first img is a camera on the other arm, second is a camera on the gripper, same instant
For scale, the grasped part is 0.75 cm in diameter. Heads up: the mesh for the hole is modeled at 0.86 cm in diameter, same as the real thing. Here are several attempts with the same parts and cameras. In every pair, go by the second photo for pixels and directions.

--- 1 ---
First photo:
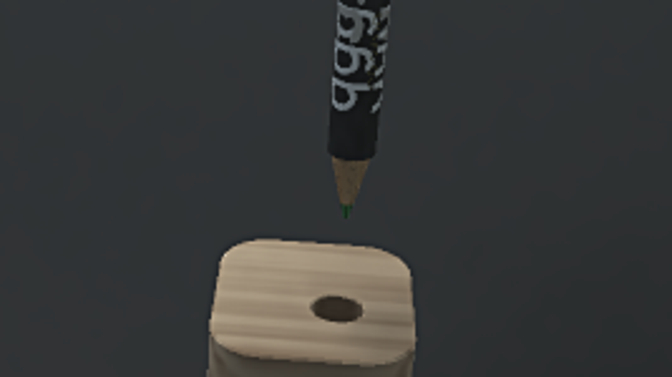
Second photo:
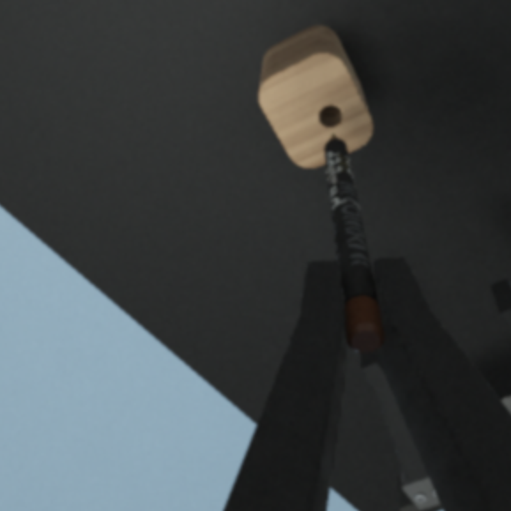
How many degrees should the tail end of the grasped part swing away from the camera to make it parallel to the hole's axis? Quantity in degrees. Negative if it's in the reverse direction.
0
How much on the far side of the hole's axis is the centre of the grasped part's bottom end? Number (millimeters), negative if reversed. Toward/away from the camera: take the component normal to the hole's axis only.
0.0
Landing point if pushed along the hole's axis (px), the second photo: [330, 116]

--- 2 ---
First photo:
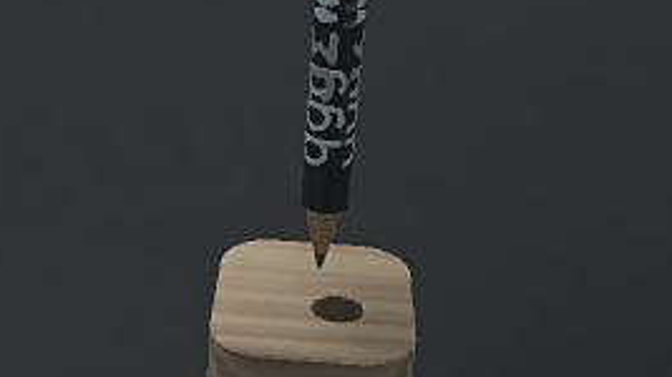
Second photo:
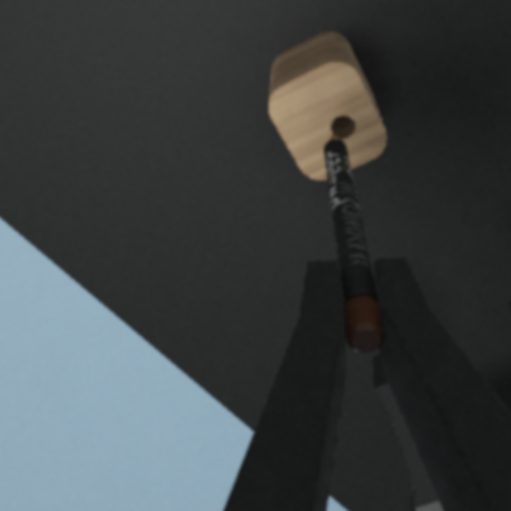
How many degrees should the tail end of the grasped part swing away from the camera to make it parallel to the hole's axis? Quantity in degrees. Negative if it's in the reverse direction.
0
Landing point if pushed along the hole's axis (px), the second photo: [331, 127]

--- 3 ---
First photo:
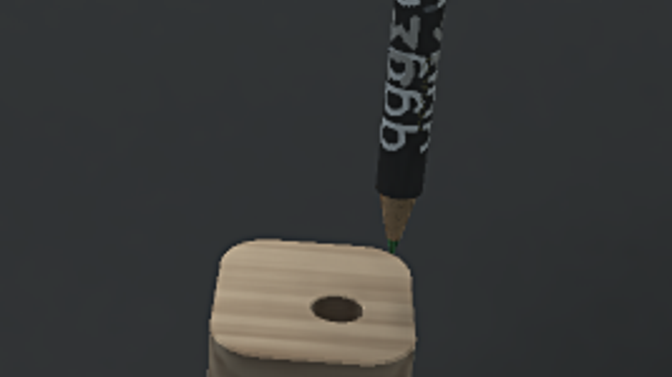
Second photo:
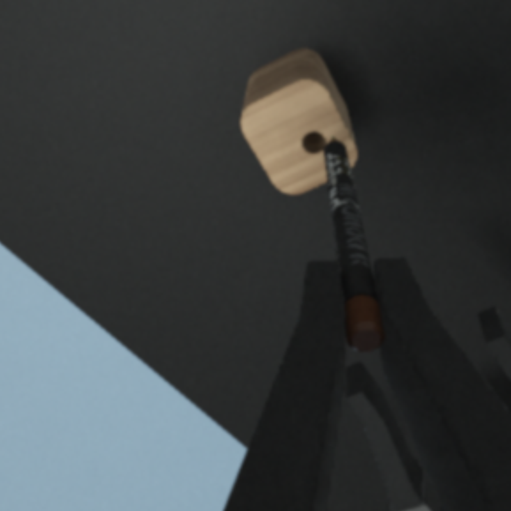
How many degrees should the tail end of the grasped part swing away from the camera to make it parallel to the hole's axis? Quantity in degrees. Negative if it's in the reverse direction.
0
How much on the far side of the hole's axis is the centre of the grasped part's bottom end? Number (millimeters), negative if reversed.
-5.3
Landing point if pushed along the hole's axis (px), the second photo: [331, 126]

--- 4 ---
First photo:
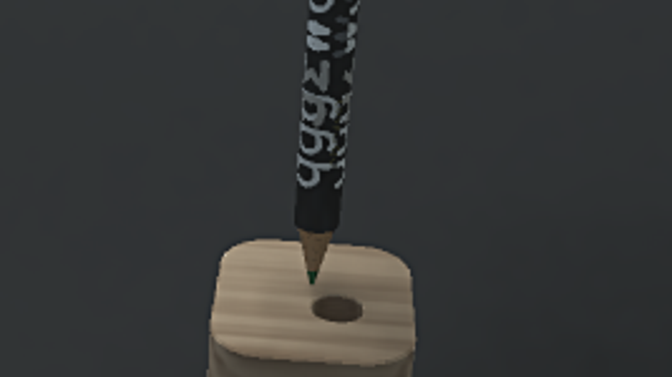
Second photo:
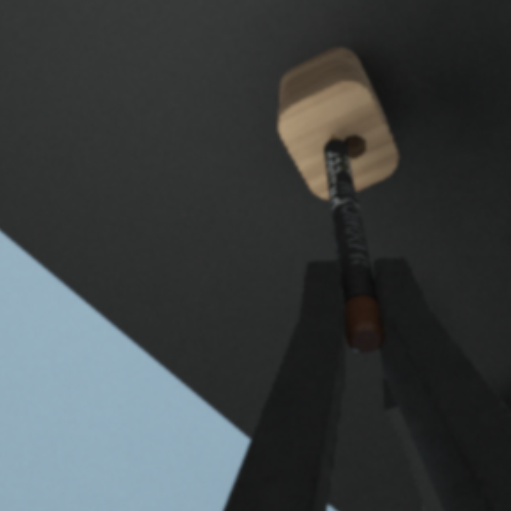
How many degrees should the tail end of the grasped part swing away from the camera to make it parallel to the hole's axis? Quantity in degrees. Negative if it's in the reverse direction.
0
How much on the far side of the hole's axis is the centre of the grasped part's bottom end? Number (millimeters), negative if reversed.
-5.9
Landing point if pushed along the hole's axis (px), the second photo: [332, 134]
